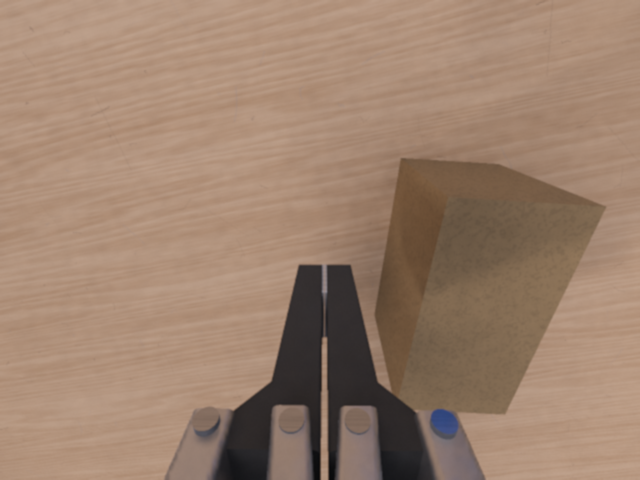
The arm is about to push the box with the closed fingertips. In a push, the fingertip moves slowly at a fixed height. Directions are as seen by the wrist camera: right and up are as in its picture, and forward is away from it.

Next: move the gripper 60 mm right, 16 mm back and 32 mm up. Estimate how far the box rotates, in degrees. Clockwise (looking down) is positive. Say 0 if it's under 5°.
33

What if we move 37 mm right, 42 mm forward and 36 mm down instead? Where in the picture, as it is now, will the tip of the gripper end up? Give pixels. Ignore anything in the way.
[396, 345]

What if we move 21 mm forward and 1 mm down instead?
[323, 280]

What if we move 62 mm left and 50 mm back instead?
[27, 322]

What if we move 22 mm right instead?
[384, 286]
